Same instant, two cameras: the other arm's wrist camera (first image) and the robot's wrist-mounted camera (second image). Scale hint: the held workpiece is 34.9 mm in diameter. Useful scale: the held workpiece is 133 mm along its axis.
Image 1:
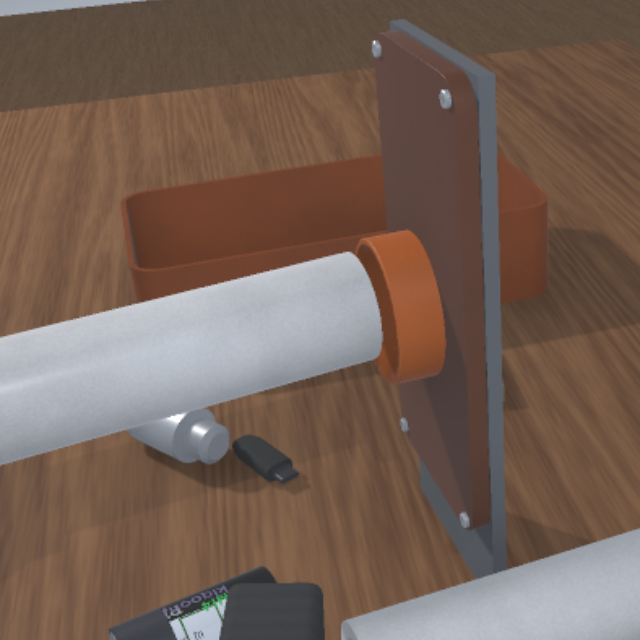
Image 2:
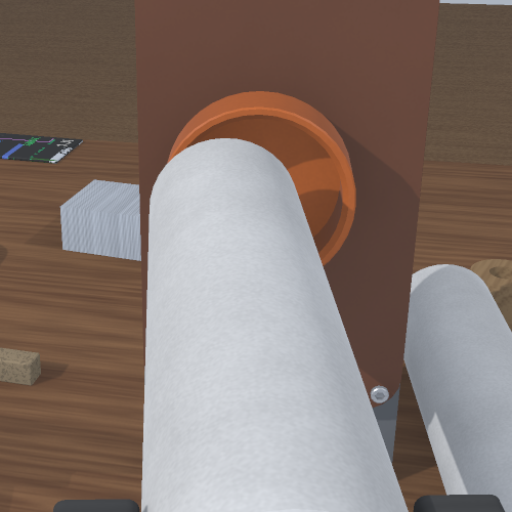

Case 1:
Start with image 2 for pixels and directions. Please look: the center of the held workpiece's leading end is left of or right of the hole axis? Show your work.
Tip at (223, 209), hole at (257, 202)
Gap along the axis ≈ 3.0 mm
Pushed straight in, it lands at (224, 204)
Its miss has a component of 32.6 px left
Scale that way ≈ 4.23 px/mm
Offset = 32.6 / 4.23 = 7.7 mm
So: Left
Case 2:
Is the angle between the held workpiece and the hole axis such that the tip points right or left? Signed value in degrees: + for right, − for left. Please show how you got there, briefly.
Tip at (223, 209)
50 mm back along its center line: (238, 307)
If it were straight, that would be at (210, 305)
The difference has a component of 28.0 px right
At about 5.28 px/mm, that's 28.0 / 5.28 = 5.3 mm
Its rear end leans asin(5.3 / 50) = 6° that way, so its tip points left
So: -6
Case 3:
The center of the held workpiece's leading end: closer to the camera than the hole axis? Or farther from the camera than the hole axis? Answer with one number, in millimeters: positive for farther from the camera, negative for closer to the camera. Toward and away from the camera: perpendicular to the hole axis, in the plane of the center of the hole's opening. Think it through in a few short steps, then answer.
Image 2: tip at (223, 209), hole at (257, 202)
Image 1: tip at (359, 305), hole at (376, 312)
Let g be the gap along the axis, d the offset away from image 2's camera, and s the offset to the right in image 2
s ≈ -7.7 mm
In image 2 it looks 2.0 mm out along the axis: 0.36 g + 0.93 d + 0.04 s = 2.0
In image 1 it looks 4.6 mm out along the axis: 0.97 g + 0.12 d - 0.2 s = 4.6
Solving: g = 3.0 mm, d = 1.3 mm
So: 1.3
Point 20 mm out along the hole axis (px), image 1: (313, 325)
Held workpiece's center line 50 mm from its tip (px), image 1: (206, 346)
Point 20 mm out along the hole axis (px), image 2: (255, 235)
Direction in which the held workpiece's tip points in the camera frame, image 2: [0.00, -0.43, 0.91]
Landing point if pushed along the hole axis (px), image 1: (368, 303)
